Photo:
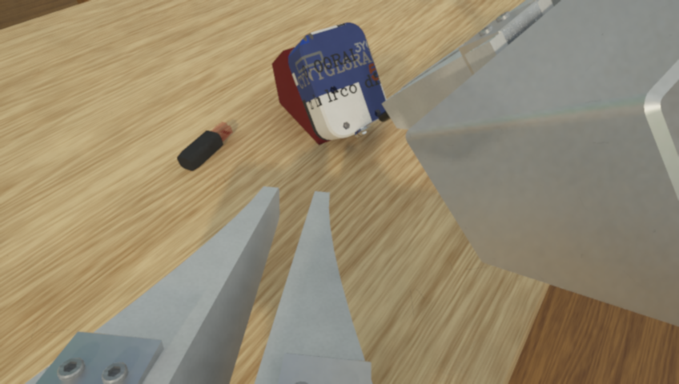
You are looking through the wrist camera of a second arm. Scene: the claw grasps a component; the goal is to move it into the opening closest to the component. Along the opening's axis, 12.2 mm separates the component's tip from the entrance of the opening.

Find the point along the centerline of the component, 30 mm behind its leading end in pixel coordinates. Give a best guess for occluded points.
(378, 120)
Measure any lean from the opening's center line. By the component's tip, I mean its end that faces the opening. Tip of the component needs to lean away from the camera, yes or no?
Yes
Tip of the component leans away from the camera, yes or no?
No
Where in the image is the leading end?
(357, 134)
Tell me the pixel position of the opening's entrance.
(346, 125)
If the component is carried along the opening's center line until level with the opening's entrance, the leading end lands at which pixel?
(350, 135)
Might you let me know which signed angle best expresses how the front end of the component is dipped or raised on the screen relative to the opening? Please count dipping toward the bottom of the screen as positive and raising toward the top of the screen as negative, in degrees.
+11°
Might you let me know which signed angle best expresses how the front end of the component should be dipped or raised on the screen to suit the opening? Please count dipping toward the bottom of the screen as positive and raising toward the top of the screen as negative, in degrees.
-11°
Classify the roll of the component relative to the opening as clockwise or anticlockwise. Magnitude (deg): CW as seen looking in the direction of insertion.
Can't tell exactly from this view: probably between 5° clockwise and 32° anticlockwise. I'd look again from closer, or from another side.
